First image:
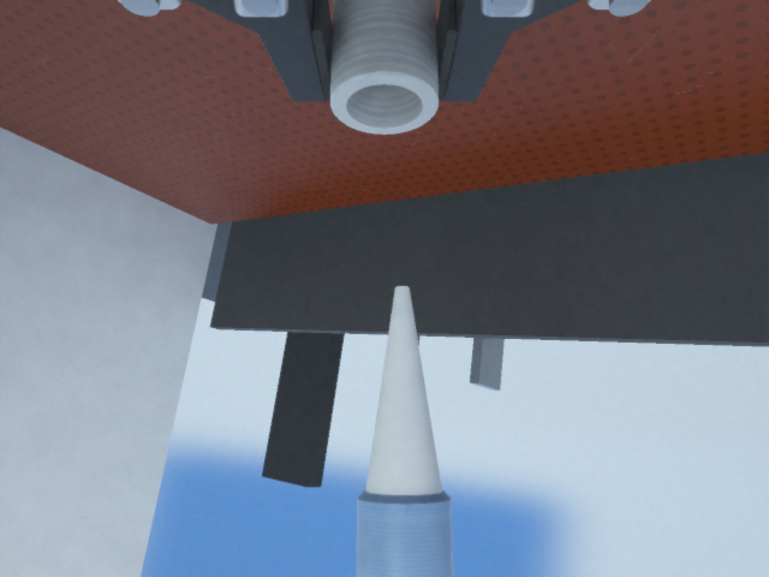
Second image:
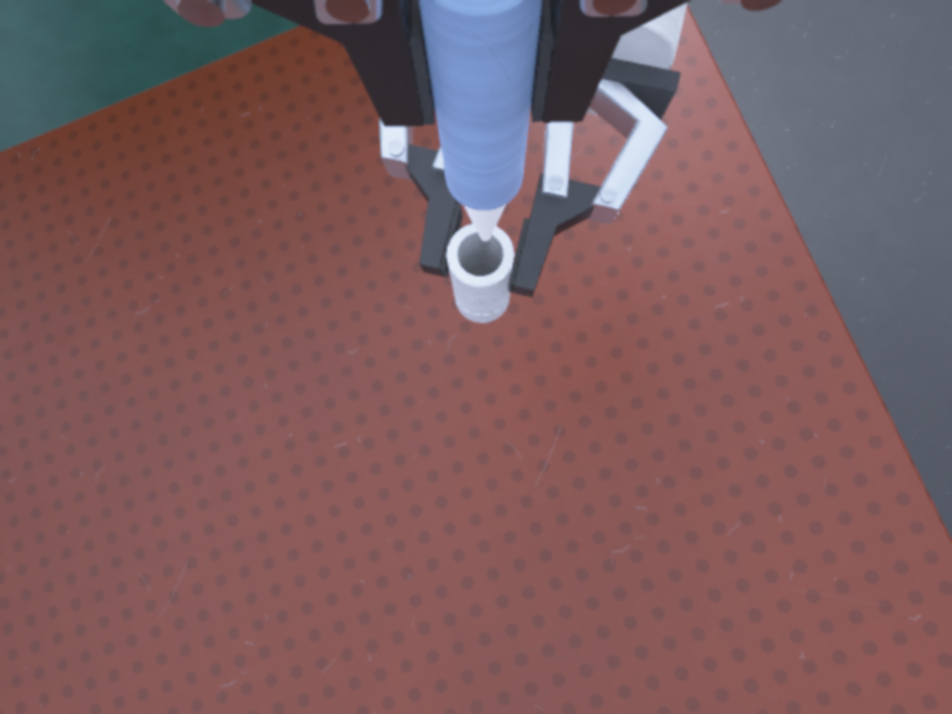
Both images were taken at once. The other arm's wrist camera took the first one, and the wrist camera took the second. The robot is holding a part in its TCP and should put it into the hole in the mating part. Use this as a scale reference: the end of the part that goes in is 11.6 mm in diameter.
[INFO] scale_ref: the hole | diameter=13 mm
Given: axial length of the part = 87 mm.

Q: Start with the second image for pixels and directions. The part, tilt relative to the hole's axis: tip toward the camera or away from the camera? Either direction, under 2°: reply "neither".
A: neither
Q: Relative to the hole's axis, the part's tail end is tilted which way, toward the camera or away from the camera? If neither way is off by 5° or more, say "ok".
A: ok
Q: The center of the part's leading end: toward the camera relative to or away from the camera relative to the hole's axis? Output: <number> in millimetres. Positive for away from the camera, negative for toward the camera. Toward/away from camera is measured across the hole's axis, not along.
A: -5.8
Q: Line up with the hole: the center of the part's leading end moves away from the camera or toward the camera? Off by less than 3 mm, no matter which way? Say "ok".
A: away
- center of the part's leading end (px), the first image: [402, 287]
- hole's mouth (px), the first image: [384, 107]
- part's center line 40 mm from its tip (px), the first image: [404, 550]
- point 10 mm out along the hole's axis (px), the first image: [384, 161]
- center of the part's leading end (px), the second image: [485, 236]
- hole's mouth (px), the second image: [480, 254]
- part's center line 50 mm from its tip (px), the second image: [483, 126]
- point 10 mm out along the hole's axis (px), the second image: [479, 241]
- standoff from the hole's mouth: 30.2 mm
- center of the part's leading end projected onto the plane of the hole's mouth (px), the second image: [486, 274]
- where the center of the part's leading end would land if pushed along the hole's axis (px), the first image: [400, 124]
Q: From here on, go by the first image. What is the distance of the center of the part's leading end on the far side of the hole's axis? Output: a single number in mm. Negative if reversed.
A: +5.3
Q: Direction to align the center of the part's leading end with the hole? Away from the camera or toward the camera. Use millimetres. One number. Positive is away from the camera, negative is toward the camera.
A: -5.3
